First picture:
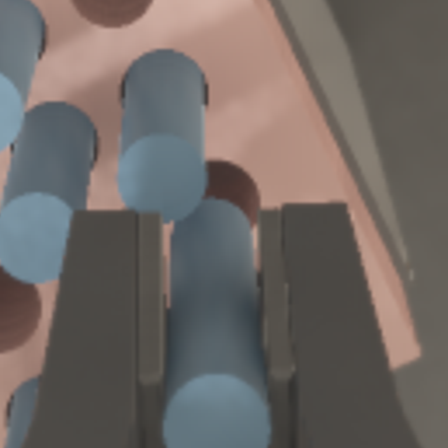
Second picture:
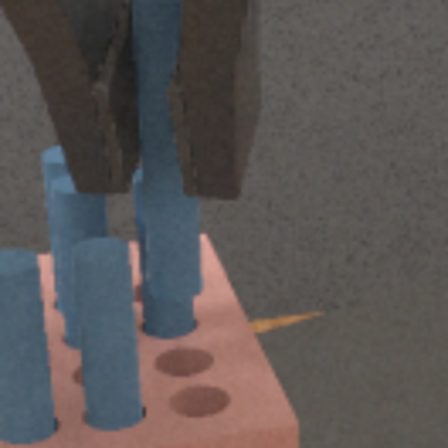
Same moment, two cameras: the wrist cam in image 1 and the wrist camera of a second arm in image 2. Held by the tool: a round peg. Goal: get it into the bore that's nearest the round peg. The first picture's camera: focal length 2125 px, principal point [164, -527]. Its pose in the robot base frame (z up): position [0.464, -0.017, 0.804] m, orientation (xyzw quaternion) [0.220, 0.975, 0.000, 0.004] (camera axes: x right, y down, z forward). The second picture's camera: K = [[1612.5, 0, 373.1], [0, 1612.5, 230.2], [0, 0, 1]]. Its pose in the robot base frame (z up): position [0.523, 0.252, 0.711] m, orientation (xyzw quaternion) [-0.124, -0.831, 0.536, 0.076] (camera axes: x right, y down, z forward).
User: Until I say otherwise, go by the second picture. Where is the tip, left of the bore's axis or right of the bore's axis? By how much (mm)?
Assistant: left, 0.4 mm

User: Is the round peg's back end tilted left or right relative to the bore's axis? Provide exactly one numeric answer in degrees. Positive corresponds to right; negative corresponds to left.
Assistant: 0

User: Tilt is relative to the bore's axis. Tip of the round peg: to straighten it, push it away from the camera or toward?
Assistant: Away

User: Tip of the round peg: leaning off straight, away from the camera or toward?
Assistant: Toward

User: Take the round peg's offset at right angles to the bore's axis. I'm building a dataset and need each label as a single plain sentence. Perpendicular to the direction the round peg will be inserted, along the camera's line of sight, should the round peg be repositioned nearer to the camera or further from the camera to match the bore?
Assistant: It should be repositioned nearer to the camera.

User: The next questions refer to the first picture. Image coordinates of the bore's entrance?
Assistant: [216, 204]

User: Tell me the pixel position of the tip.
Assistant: [211, 241]

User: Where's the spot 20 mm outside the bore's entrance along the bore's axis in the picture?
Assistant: [219, 283]

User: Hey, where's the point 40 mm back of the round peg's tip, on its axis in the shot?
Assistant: [216, 414]

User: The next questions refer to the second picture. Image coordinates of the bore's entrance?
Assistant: [183, 361]

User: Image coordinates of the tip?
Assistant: [176, 289]

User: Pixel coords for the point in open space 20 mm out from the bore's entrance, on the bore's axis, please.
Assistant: [175, 235]

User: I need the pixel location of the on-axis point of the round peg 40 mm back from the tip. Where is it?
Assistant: [161, 13]

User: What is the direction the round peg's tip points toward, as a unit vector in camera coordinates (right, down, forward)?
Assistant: [0.01, 0.93, 0.37]

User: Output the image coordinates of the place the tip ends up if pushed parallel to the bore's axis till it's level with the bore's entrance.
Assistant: [180, 359]

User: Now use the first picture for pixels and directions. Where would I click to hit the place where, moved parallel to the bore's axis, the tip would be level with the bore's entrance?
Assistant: [210, 198]

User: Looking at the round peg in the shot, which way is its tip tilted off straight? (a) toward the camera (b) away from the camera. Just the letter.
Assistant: b

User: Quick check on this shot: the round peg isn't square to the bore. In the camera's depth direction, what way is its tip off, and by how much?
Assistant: Away from the camera, 3°
